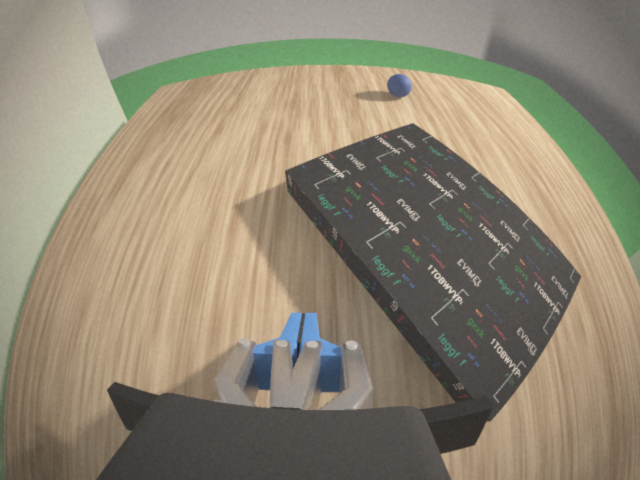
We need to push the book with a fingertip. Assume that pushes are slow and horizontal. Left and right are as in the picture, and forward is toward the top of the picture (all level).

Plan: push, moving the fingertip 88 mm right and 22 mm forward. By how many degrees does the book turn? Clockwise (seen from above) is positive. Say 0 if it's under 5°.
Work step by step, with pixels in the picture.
The push goes from (304, 329) to (451, 286).
In the picture, it goes mostly right.
The center of mass is at (446, 232).
The push's line passes below the center of mass.
Pushing right, below the center of mass, turns it counterclockwise.
Answer: -17
